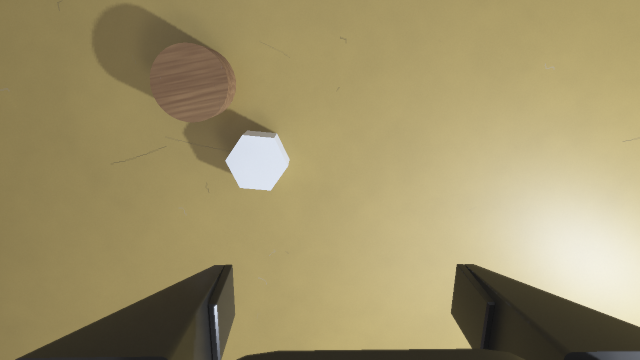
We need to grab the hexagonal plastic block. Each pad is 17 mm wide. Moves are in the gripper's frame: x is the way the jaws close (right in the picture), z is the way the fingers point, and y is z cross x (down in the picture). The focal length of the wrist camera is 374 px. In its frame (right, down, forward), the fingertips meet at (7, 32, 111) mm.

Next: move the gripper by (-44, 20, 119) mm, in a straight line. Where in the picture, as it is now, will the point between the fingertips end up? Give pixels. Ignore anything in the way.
(254, 212)

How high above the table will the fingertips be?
51 mm

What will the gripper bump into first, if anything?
Nothing
